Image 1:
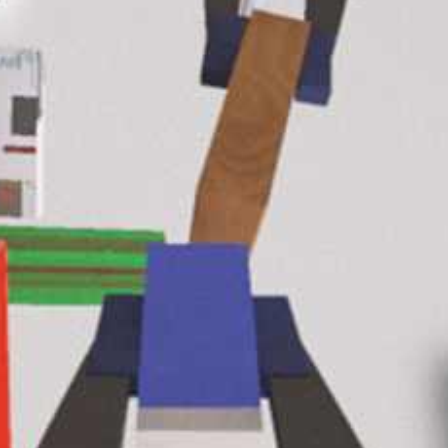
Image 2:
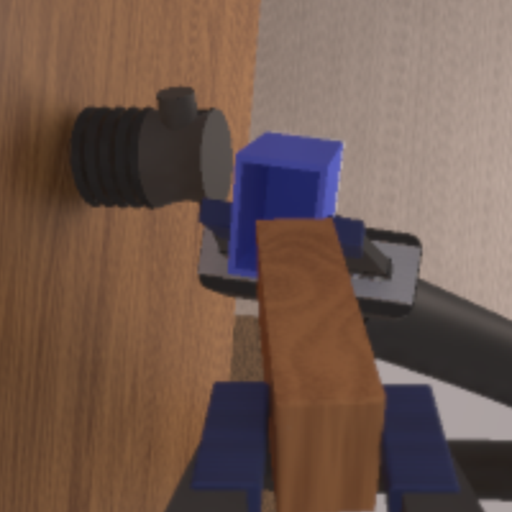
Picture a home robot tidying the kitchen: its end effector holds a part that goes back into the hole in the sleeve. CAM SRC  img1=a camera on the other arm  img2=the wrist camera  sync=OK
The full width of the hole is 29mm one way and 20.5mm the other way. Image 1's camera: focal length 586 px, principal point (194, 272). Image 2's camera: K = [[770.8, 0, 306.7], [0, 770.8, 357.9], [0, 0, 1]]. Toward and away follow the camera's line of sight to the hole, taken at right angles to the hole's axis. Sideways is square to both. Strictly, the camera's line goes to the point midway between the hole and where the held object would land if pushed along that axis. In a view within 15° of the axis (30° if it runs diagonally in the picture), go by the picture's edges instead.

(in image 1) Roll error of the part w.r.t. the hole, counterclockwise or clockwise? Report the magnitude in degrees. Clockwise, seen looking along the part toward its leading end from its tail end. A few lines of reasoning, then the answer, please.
Across its leading end, its midline runs from (193, 220) to (255, 236)
Matched to the hole, that would run from (193, 221) to (255, 234)
So it's rolled about 5° counterclockwise
Final answer: Counterclockwise, 5°
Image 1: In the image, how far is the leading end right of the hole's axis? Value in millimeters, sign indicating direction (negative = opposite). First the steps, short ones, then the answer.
Leading end at (224, 228), hole at (196, 285)
Gap along the axis ≈ 13.9 mm
Pushed straight in, it lands at (226, 267)
Its miss has a component of 30.9 px right
Scale that way ≈ 3.87 px/mm
Offset = 30.9 / 3.87 = 8.0 mm
Final answer: 8.0
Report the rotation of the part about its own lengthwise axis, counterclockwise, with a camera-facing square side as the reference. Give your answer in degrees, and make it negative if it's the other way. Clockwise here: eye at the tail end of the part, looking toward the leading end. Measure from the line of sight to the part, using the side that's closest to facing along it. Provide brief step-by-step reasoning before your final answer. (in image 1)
Across its leading end, its midline runs from (193, 220) to (255, 236)
Square to the camera, that would run from (193, 219) to (254, 236)
So it's rolled about 1° clockwise
Final answer: -1
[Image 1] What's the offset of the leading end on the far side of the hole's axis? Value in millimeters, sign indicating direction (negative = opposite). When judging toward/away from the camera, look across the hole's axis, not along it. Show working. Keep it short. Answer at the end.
Image 1: leading end at (224, 228), hole at (196, 285)
Image 2: leading end at (293, 267), hole at (276, 221)
Let g be the gap along the axis, d the offset away from image 1's camera, and s the offset to the right in image 1
s ≈ 8.0 mm
In image 1 it looks 15.3 mm out along the axis: 0.79 g - 0.61 d + 0.02 s = 15.3
In image 2 it looks 6.5 mm out along the axis: 0.29 g - 0.86 d - 0.42 s = 6.5
Solving: g = 13.9 mm, d = -6.8 mm
Final answer: -6.8
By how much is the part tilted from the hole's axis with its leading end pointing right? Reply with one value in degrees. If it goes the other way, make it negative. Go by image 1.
-15
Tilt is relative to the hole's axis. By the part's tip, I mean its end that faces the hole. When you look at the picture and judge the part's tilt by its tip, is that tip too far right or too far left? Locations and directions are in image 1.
The tip is too far left.
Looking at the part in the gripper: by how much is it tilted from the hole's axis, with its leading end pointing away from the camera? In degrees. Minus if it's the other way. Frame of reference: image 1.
9
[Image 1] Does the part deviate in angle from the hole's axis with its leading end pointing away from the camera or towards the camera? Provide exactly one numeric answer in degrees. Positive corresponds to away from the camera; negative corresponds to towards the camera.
9
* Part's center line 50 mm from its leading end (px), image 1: (260, 98)
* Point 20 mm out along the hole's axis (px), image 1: (195, 229)
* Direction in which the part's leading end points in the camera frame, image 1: [-0.25, 0.84, -0.48]
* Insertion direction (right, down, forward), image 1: [0.01, 0.78, -0.63]
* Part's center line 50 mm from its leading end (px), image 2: (314, 384)
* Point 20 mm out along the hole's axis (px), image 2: (262, 241)
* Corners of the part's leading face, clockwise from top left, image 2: (258, 221), (328, 219), (325, 309), (260, 311)
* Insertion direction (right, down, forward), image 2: [0.13, -0.40, 0.91]
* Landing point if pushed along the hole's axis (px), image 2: (301, 252)
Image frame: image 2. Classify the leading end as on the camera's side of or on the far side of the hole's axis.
Far side
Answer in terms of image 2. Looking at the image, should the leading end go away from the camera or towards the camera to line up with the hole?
Towards
